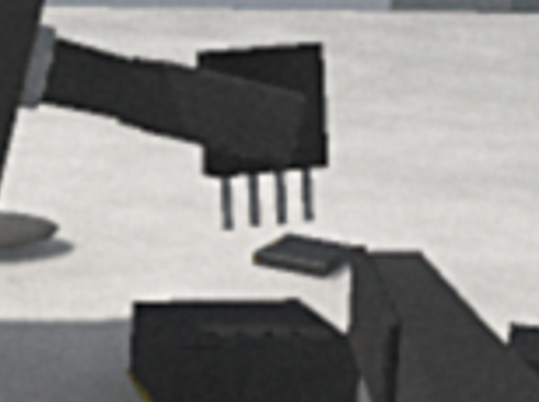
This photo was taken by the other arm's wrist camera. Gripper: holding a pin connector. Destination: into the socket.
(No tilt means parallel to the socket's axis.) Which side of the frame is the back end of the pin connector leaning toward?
Left
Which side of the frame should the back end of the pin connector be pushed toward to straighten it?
Right
